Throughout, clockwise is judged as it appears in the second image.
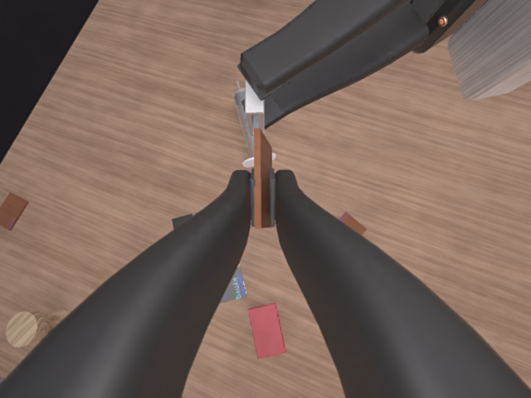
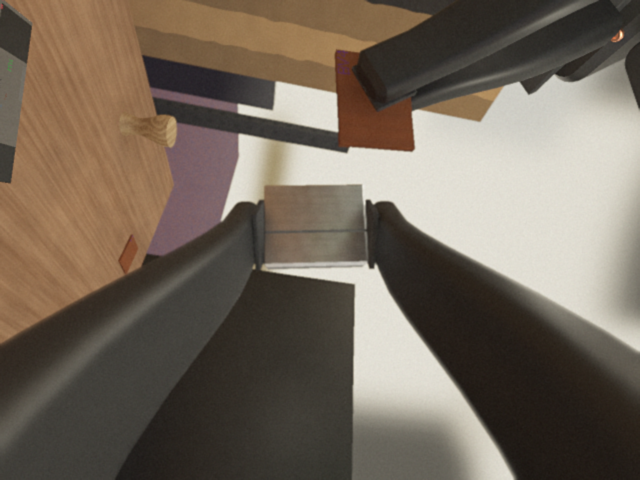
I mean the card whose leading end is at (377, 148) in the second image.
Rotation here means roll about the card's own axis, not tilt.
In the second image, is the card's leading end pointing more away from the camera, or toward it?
toward
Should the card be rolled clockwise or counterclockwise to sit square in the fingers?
counterclockwise
